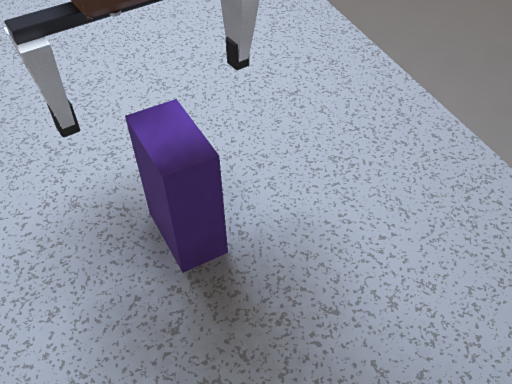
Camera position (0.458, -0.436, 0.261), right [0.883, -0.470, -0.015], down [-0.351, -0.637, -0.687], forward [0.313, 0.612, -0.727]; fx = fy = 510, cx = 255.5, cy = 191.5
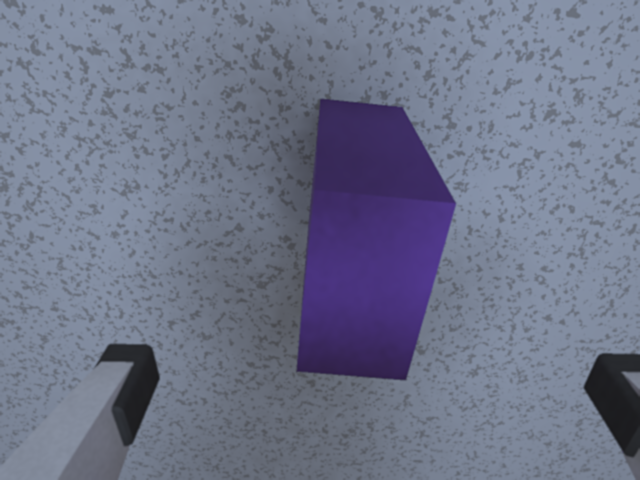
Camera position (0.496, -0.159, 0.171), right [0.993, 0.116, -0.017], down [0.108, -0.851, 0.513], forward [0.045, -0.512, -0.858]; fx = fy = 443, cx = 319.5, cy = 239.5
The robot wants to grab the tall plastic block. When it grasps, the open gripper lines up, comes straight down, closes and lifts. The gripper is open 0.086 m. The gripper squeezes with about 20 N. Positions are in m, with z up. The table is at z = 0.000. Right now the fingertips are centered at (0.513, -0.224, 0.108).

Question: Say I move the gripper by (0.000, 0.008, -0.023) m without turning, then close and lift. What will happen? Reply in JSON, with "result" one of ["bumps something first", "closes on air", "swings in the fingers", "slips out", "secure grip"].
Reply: {"result": "closes on air"}

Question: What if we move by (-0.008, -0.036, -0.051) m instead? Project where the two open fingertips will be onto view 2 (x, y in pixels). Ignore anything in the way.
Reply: (190, 322) and (444, 327)
